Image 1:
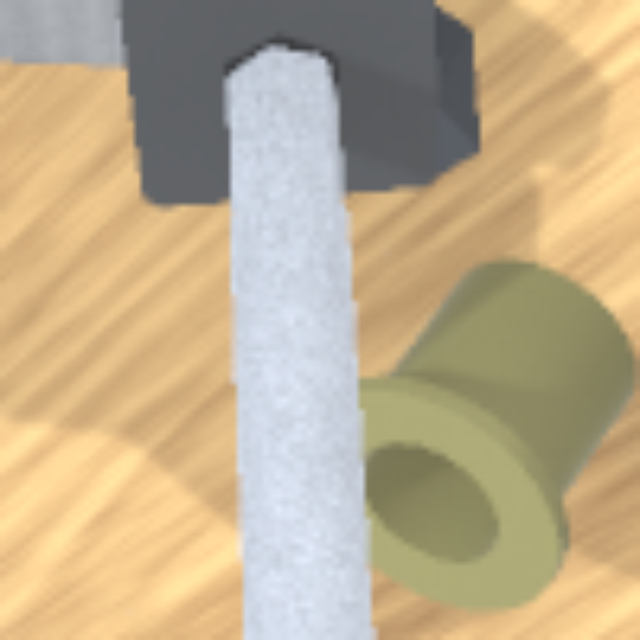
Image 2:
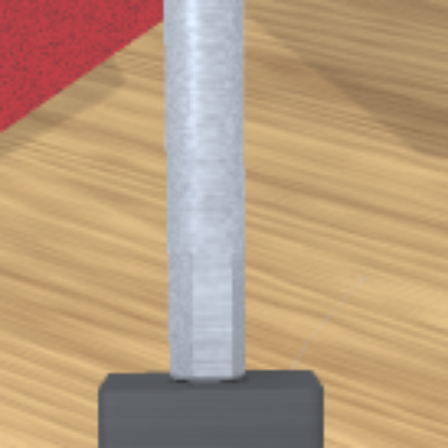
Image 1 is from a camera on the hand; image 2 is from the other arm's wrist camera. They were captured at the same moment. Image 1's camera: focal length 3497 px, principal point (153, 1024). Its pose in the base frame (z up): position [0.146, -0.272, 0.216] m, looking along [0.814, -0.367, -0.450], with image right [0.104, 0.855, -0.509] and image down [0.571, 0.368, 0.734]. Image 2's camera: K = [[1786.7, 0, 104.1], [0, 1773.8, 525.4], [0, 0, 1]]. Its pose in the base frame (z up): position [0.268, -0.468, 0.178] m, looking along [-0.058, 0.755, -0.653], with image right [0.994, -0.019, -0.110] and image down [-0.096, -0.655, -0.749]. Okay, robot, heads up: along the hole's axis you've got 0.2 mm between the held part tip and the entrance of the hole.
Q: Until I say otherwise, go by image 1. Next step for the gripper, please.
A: Twist the held part 9° clockwise, as seen from its tail end. Then push it straight in.
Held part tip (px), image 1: (282, 82)
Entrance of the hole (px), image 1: (282, 83)
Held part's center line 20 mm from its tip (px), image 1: (296, 373)
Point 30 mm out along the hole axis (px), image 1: (304, 532)
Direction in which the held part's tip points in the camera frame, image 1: [-0.02, -0.86, 0.51]
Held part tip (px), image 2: (207, 378)
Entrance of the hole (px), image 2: (210, 380)
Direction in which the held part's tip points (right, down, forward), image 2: [0.02, 0.98, 0.17]
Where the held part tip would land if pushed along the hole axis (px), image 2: (207, 380)
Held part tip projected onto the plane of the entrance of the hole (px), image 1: (282, 80)

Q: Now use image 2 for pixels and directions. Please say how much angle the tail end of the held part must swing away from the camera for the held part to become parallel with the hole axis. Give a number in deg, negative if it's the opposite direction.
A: 0
